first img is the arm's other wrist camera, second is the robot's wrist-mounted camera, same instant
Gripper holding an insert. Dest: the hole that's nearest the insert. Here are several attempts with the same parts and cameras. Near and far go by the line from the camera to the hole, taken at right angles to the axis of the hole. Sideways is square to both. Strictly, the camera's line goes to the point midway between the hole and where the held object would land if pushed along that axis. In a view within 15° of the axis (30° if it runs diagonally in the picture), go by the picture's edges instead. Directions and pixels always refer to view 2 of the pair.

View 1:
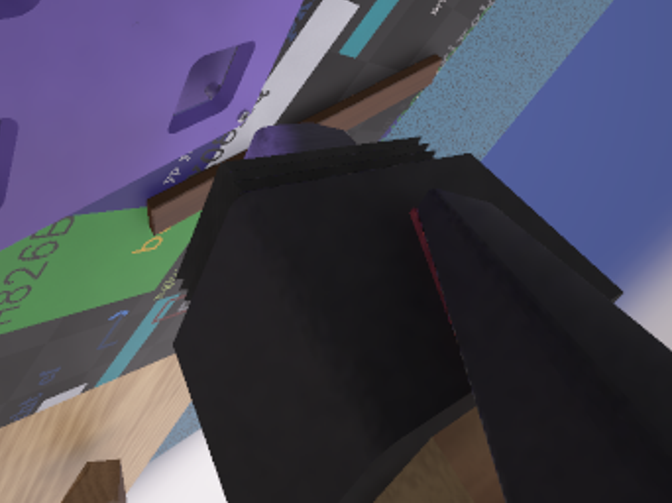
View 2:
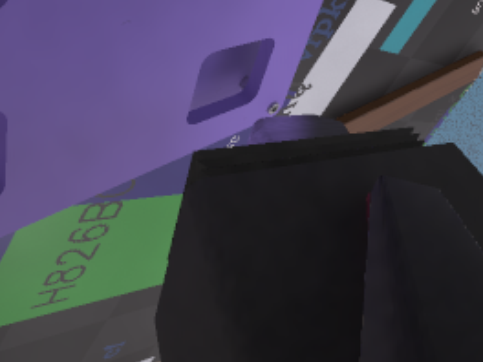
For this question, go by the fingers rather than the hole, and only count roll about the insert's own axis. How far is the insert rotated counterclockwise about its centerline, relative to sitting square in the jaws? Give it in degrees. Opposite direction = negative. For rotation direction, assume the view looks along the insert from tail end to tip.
0

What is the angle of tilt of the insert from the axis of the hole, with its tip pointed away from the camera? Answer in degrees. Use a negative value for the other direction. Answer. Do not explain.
18

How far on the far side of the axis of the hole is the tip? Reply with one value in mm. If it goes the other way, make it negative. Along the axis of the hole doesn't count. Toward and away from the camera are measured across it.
-5.2

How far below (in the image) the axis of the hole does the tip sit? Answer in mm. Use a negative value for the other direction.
2.8
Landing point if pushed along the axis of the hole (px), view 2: (216, 80)

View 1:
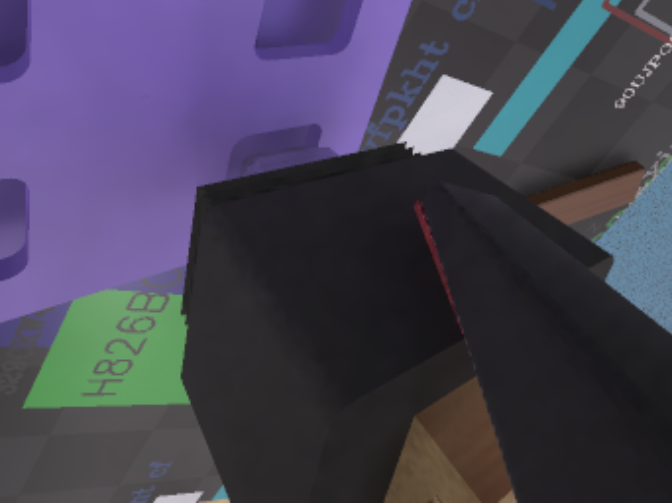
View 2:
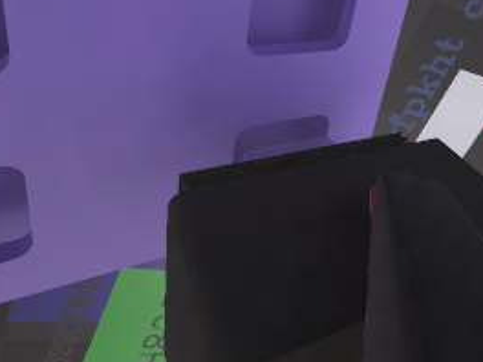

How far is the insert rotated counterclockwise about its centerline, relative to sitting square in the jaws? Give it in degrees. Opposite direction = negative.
6

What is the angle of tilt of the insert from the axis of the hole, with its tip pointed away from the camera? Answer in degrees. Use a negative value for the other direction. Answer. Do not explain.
6

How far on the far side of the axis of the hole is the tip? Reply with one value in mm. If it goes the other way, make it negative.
-0.9

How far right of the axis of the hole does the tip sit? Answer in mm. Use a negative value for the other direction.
-1.8
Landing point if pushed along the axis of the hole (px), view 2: (272, 161)

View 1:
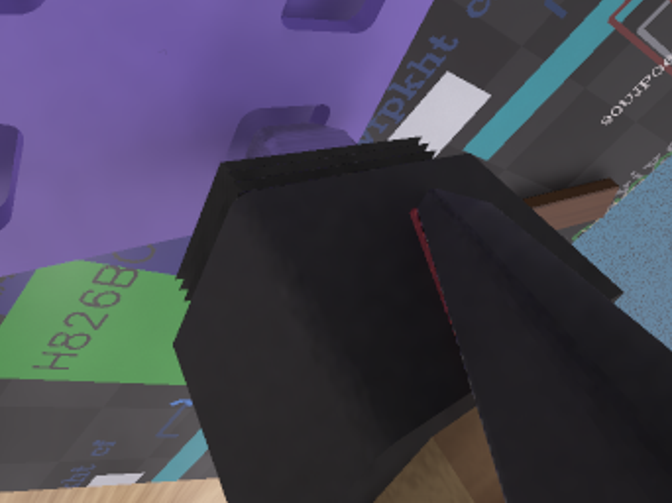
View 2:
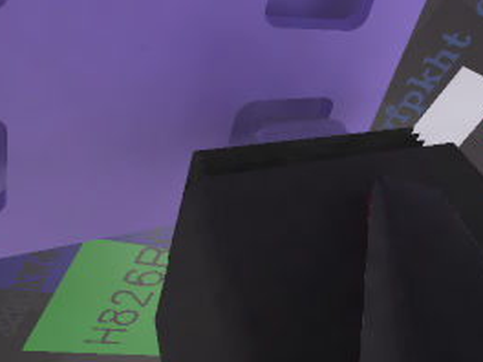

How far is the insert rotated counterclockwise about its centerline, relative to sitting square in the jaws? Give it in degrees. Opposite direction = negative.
0

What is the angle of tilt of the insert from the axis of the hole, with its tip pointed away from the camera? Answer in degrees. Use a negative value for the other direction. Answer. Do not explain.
0

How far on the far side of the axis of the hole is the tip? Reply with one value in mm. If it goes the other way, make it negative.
0.0

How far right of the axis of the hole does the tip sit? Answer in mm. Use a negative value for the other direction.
0.0
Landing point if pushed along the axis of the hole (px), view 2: (278, 139)

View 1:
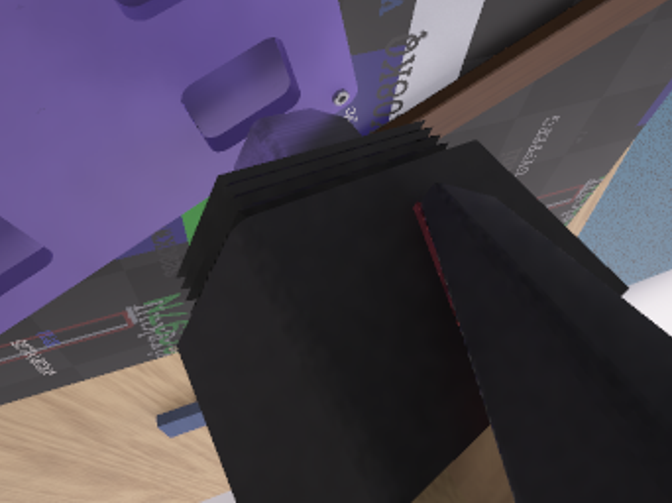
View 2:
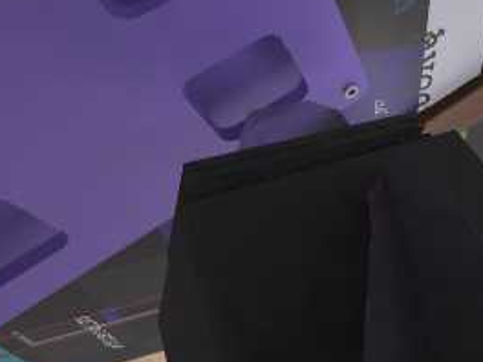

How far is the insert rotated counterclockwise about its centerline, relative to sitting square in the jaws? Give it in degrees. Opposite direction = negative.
4

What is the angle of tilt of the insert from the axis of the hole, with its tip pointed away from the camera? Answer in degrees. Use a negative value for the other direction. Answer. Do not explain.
-7

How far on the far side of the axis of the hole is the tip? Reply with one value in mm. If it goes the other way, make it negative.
5.5

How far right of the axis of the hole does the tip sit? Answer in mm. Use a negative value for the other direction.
0.9
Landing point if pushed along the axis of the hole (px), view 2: (261, 103)

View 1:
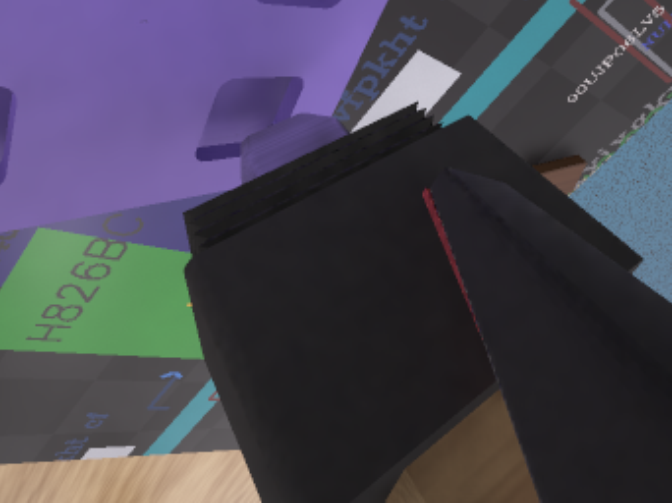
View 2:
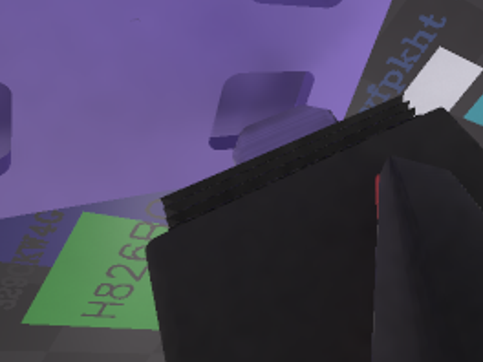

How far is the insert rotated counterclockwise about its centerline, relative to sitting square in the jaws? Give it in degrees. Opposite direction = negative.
23

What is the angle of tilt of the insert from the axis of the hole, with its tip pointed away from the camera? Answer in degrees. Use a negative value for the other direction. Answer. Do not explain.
0

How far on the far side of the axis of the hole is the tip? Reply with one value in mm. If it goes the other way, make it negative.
-1.9
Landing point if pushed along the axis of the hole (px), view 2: (260, 106)
